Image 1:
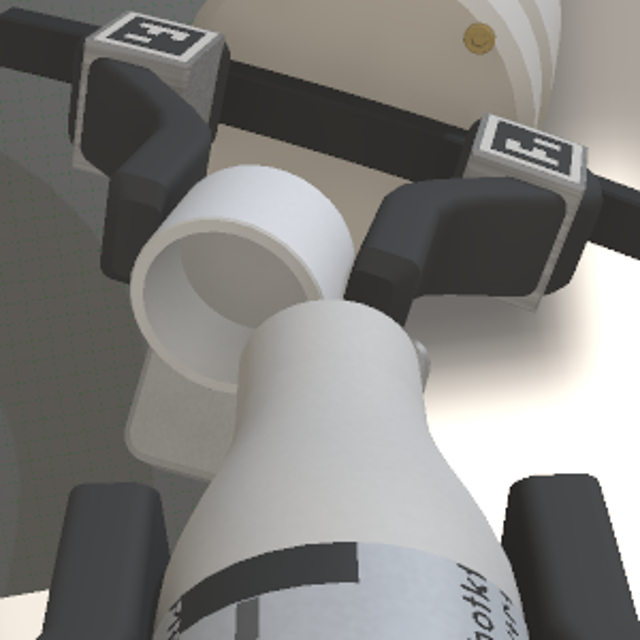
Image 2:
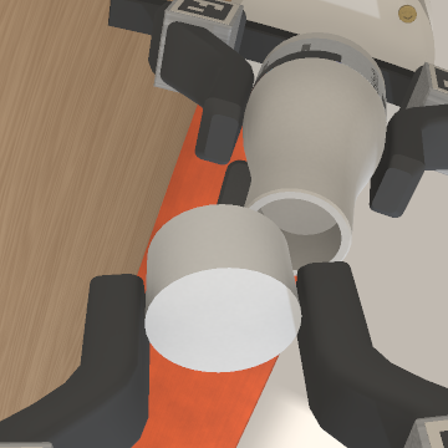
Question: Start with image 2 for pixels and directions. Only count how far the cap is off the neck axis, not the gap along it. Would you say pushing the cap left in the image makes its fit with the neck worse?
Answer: Yes
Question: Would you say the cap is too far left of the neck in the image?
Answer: Yes
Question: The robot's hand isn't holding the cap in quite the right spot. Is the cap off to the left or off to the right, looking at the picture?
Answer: It's off to the left.
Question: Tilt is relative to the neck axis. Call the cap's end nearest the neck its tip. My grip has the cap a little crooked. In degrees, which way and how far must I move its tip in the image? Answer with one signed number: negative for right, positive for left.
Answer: -15°
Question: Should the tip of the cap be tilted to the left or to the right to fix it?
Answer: The tip should be tilted to the right.
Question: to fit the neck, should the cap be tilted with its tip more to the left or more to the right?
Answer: right
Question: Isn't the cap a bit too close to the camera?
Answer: No
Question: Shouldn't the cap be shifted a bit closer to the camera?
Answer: Yes
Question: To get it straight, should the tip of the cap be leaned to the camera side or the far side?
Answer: Lean it 3° to the camera side.
